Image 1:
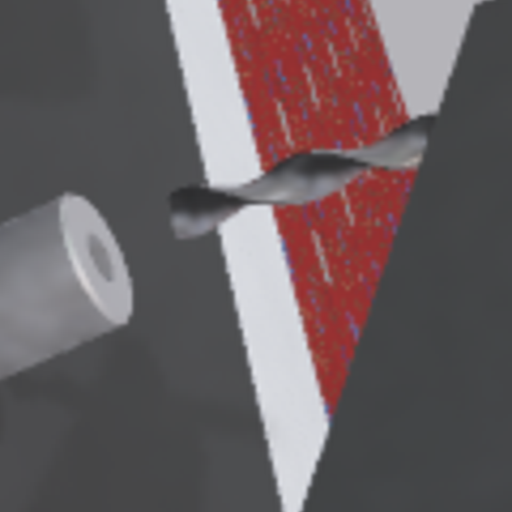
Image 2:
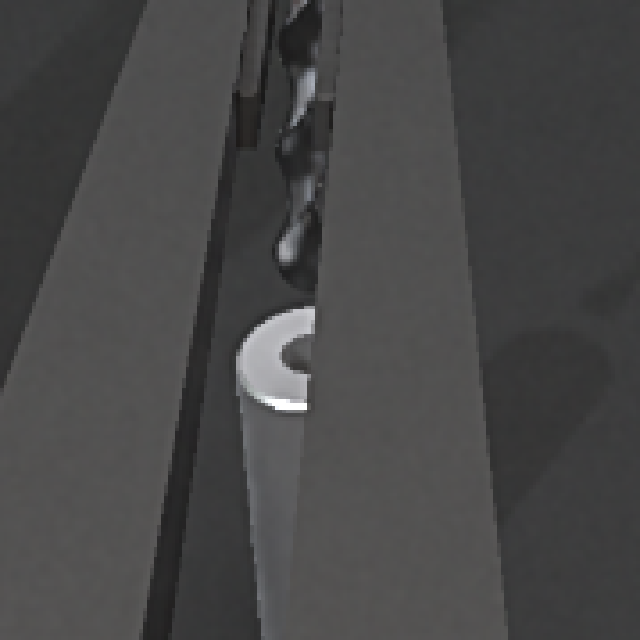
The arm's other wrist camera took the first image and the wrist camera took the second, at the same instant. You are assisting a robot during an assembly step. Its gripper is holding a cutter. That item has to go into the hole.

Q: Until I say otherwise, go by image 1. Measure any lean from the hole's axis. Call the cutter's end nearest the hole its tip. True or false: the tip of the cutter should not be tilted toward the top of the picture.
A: True
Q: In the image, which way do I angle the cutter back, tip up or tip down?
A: Tip down
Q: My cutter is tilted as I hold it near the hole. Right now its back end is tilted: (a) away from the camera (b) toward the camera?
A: b
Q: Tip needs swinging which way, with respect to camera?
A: Toward the camera.
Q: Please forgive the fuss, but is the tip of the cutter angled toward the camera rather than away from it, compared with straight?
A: No
